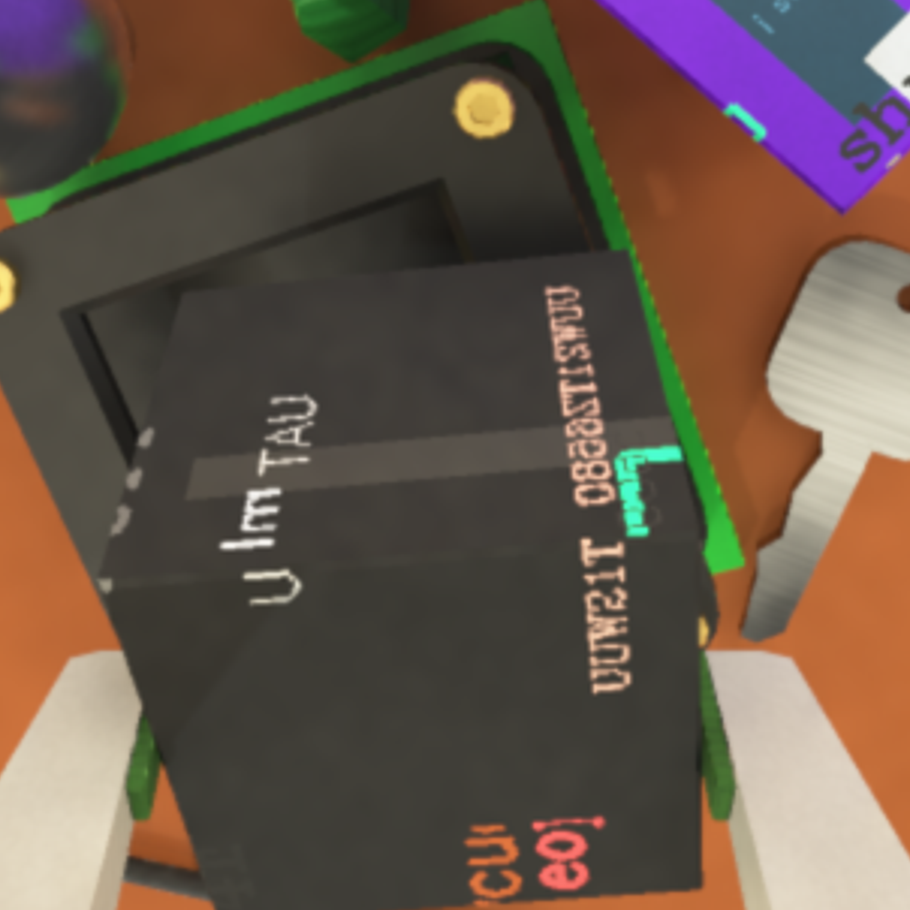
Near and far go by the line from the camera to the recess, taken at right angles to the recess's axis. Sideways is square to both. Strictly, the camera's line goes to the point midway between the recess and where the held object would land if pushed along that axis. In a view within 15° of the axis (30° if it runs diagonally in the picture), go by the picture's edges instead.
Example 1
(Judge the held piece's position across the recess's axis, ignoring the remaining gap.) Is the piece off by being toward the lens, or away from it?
Toward the lens, 10.6 mm.

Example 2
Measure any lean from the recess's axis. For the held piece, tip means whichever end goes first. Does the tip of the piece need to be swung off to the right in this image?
Yes.

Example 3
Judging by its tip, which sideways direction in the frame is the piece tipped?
Left

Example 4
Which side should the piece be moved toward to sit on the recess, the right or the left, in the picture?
left

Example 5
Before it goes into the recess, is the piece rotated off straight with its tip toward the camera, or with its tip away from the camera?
It's rotated with its tip toward the camera.

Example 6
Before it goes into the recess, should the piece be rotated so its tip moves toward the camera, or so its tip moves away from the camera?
It should be rotated so its tip moves away from the camera.

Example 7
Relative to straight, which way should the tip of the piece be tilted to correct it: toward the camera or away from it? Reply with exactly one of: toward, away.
away

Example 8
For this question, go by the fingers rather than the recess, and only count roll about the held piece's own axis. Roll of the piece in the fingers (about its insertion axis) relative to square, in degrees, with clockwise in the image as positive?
-6.6°

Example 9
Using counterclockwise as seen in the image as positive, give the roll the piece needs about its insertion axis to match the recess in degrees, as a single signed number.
15.6
